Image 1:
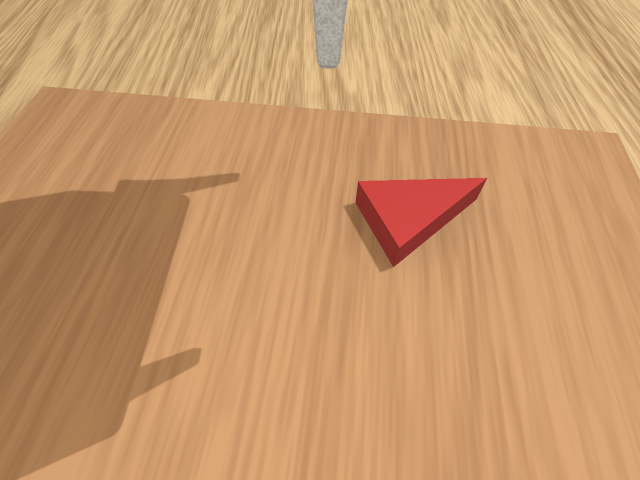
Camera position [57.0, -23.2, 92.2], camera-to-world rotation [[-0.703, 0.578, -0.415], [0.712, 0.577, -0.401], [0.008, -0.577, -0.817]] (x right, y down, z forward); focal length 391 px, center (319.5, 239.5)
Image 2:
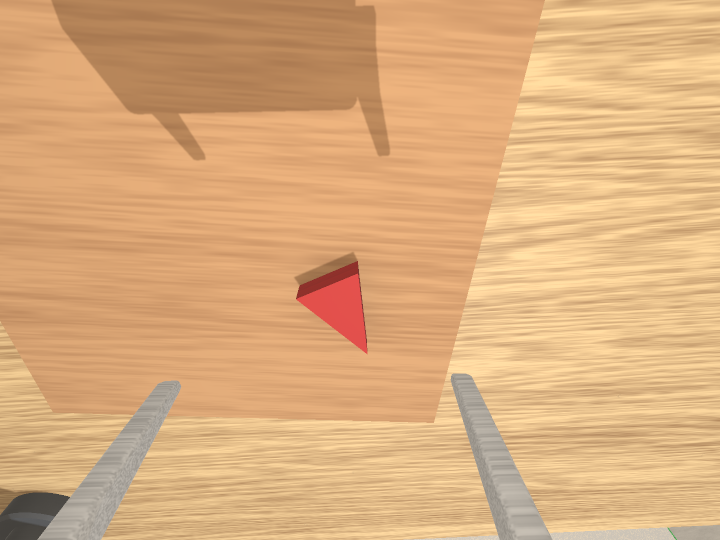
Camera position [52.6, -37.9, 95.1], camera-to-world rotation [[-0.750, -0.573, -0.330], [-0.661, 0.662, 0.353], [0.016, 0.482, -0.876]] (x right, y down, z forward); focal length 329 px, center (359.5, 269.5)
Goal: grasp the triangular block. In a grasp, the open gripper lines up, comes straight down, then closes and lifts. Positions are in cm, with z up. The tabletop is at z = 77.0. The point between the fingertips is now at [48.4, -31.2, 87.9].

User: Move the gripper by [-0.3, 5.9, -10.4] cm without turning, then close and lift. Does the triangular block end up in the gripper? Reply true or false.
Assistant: false
